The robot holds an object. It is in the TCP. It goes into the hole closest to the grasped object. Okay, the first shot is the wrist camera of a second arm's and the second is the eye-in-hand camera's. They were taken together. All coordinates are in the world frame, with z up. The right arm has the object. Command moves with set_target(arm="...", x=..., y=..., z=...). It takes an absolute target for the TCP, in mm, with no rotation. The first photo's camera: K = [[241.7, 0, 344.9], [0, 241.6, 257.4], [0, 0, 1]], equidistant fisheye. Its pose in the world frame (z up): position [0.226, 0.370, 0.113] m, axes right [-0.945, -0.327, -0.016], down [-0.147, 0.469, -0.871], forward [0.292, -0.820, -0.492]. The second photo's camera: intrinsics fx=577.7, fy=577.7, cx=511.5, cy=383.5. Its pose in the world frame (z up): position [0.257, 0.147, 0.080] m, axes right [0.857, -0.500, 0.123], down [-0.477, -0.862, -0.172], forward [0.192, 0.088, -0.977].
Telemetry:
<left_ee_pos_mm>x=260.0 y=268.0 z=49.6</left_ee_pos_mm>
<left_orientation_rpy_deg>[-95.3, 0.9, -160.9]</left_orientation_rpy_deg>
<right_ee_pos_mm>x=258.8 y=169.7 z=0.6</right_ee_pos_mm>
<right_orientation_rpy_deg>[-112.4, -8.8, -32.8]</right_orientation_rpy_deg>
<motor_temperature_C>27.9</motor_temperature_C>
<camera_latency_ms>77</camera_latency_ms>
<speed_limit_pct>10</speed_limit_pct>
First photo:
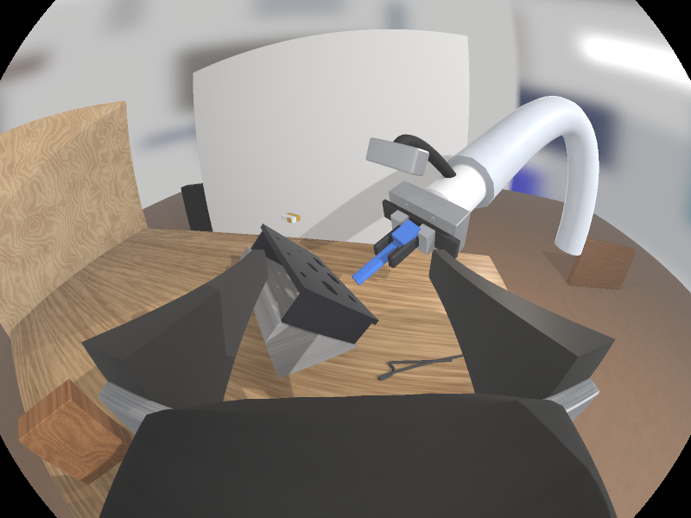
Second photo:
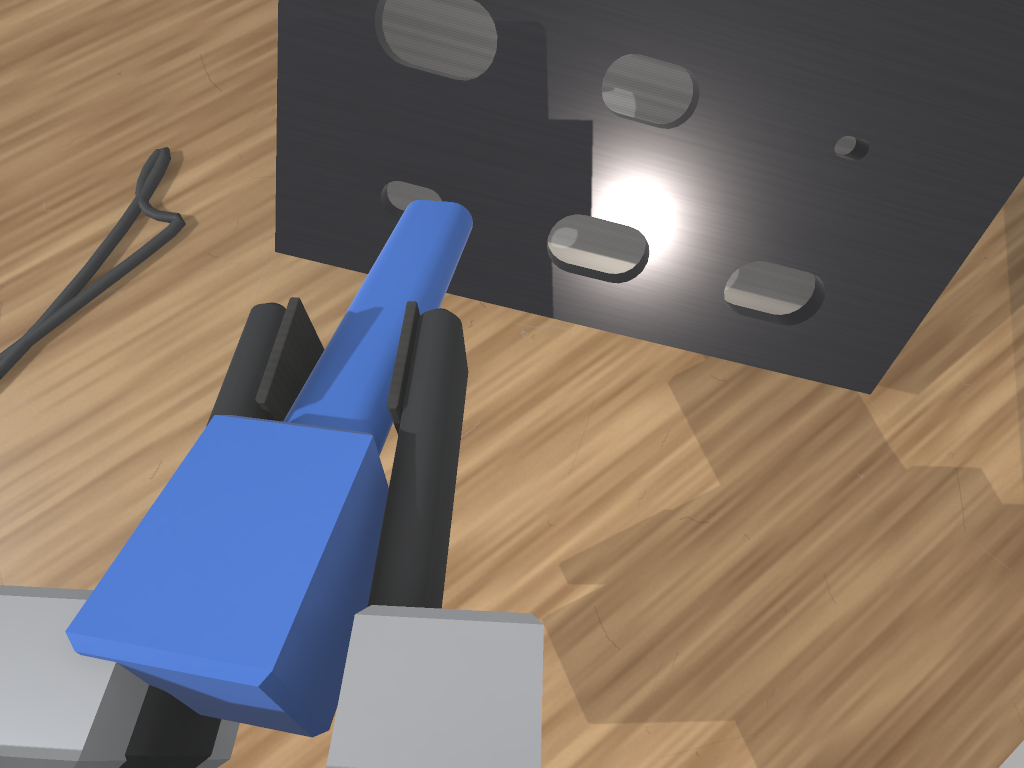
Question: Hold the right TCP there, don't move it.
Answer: set_target(arm="right", x=258.8, y=169.7, z=0.6)
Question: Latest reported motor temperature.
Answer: 27.9 C
